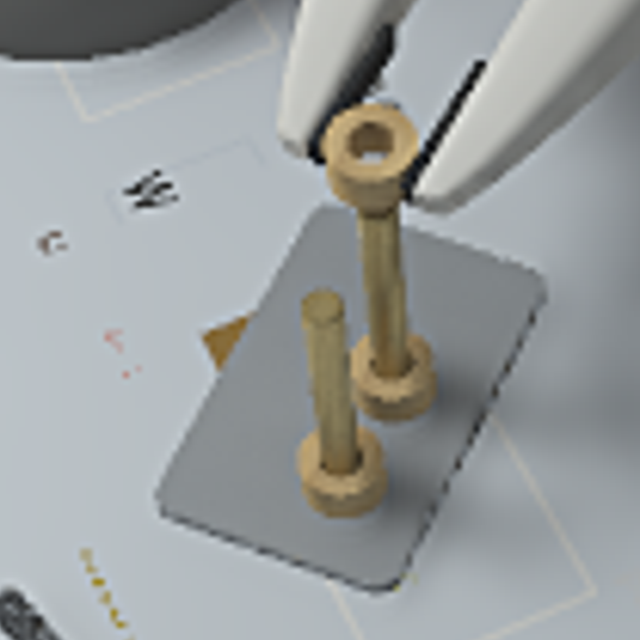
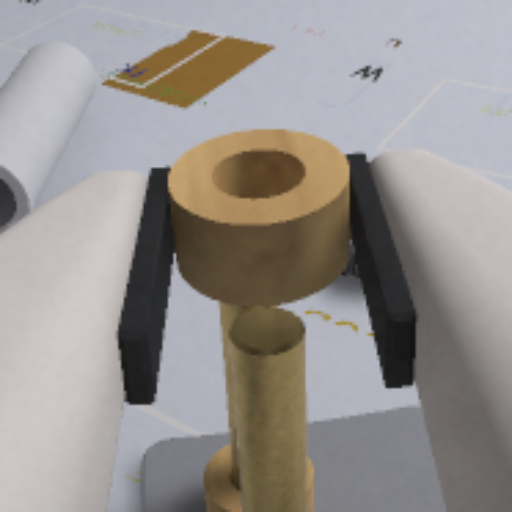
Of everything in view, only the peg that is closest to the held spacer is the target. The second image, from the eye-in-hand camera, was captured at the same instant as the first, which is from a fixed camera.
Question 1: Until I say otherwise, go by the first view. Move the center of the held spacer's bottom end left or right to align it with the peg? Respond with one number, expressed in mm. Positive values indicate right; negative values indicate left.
0

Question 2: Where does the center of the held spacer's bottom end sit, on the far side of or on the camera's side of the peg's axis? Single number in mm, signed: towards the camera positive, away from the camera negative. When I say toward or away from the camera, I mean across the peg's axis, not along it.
0
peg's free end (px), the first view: (377, 205)
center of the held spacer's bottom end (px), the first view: (373, 174)
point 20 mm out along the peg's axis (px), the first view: (370, 140)
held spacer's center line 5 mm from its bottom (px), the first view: (372, 157)
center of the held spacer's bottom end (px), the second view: (263, 254)
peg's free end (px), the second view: (266, 327)
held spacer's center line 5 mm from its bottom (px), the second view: (261, 213)
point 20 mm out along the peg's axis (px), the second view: (258, 170)
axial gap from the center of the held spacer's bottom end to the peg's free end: 10 mm
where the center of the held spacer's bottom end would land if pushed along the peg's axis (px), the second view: (267, 327)
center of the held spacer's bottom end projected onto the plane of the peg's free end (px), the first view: (376, 205)
